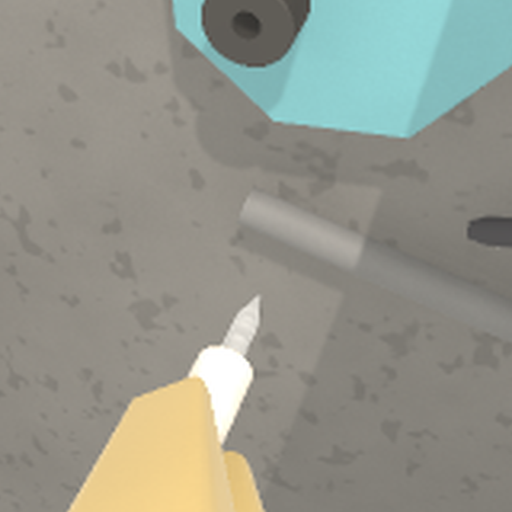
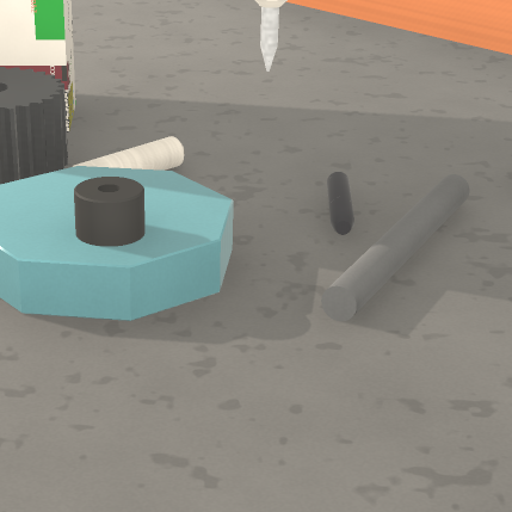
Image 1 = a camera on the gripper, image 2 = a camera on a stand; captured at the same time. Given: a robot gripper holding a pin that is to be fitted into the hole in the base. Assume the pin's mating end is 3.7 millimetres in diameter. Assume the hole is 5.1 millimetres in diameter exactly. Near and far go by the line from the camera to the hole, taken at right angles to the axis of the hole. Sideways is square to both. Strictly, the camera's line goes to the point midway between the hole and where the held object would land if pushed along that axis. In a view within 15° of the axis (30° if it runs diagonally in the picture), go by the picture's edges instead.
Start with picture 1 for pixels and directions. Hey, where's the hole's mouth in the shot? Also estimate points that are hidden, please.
[246, 25]

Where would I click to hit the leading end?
[258, 296]

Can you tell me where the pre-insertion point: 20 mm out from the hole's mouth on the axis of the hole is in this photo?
[203, 88]

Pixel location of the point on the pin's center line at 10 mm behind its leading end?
[238, 340]

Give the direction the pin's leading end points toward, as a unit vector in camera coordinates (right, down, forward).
[0.36, -0.54, 0.76]

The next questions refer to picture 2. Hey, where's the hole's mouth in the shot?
[109, 188]

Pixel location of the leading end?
[267, 71]

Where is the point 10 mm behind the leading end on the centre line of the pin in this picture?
[269, 24]

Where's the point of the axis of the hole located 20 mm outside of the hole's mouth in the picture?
[106, 100]

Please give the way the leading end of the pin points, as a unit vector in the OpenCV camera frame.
[0.00, 0.84, 0.54]

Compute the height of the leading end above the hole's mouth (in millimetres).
25.5

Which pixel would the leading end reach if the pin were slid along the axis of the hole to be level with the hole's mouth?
[263, 183]

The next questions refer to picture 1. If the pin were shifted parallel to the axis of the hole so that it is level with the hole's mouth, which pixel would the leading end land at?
[301, 201]

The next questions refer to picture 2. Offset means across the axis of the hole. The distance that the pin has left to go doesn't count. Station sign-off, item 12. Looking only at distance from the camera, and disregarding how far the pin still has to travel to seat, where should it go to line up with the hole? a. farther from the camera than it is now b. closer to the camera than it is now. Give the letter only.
b

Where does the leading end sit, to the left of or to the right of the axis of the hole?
Right

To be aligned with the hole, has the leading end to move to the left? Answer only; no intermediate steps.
Yes

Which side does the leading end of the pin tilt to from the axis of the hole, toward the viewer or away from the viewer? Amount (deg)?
0 degrees
